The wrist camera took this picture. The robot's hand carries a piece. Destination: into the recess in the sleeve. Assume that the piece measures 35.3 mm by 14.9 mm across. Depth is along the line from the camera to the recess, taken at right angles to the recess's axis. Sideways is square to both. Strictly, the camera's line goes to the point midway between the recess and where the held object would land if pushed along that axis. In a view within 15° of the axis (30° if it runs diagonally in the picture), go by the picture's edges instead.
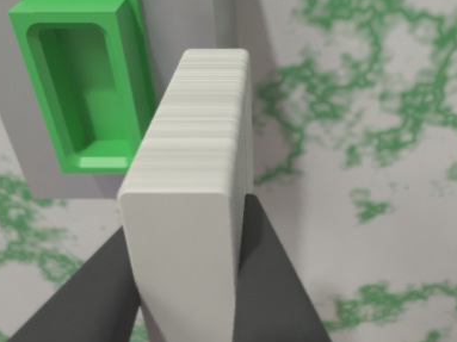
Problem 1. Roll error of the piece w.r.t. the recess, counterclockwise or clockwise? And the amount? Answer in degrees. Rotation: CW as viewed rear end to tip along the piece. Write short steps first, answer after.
Across its tip, its midline runs from (192, 121) to (250, 121)
Matched to the recess, that would run from (192, 121) to (250, 120)
So it's rolled about 0°
So: 0°
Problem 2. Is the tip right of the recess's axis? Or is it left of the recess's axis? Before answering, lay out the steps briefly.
Tip at (221, 121), recess at (85, 102)
Gap along the axis ≈ 7.4 mm
Pushed straight in, it lands at (223, 106)
Its miss has a component of 129.1 px right
Scale that way ≈ 4.1 px/mm
Offset = 129.1 / 4.1 = 31.5 mm
So: right
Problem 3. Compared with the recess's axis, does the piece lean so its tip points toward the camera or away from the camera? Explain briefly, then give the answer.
Tip at (221, 121)
50 mm back along its center line: (193, 254)
If it were straight, that would be at (192, 271)
The difference has a component of 16.1 px toward the camera
At about 4.45 px/mm, that's 16.1 / 4.45 = 3.6 mm
Its rear end leans asin(3.6 / 50) = 4° that way, so its tip points away from the camera
So: away
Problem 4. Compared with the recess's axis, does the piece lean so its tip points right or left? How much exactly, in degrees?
1° right
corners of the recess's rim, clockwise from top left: (32, 31), (100, 31), (130, 161), (73, 161)
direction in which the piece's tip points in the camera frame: [0.00, -0.57, 0.82]
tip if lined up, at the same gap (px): (76, 116)
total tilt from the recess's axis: 4°
